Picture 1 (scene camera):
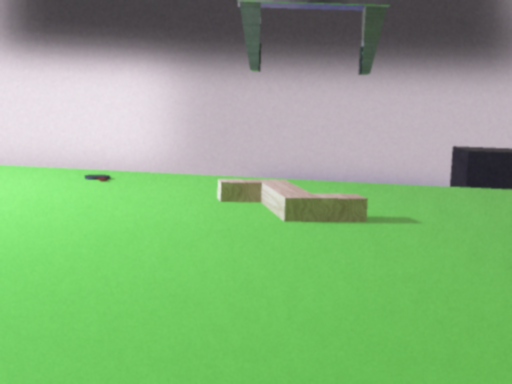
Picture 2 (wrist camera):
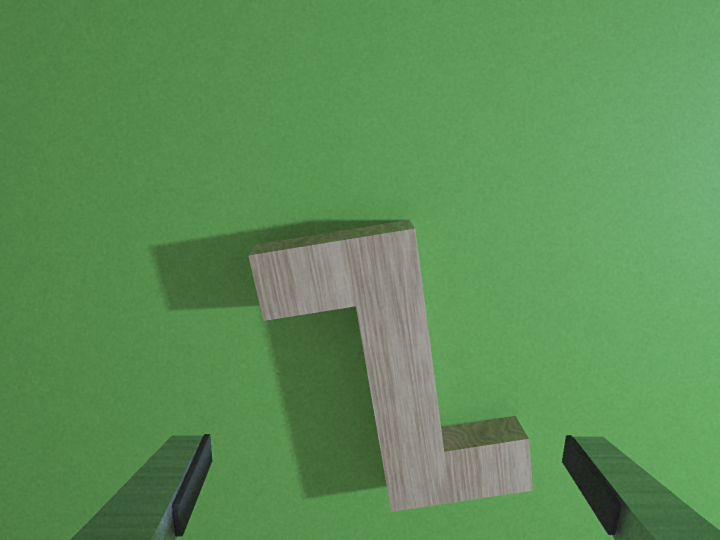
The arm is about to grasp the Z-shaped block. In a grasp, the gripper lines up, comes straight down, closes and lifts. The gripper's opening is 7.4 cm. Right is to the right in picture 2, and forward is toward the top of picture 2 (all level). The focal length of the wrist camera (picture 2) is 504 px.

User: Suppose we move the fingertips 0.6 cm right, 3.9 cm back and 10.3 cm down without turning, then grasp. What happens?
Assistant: It's held firmly, and lifts cleanly.
